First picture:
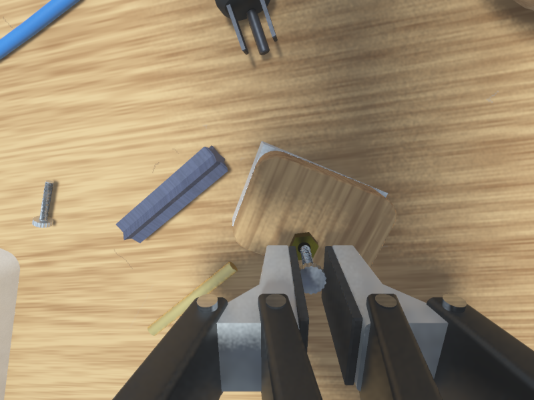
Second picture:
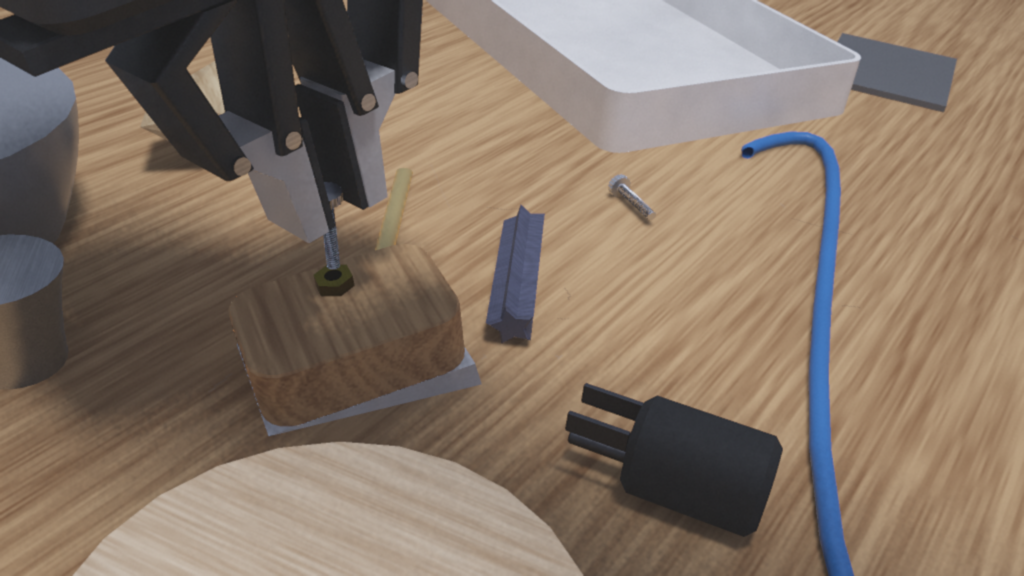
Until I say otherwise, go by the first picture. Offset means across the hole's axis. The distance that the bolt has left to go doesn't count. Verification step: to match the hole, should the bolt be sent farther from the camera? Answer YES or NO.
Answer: YES
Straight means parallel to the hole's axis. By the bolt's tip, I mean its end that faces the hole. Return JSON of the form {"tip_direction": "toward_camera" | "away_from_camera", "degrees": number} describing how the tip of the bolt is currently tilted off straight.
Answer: {"tip_direction": "away_from_camera", "degrees": 5}
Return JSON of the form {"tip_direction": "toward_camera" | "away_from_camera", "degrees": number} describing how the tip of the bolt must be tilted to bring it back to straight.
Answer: {"tip_direction": "toward_camera", "degrees": 5}
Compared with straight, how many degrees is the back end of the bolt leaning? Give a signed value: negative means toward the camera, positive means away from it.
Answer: -5°
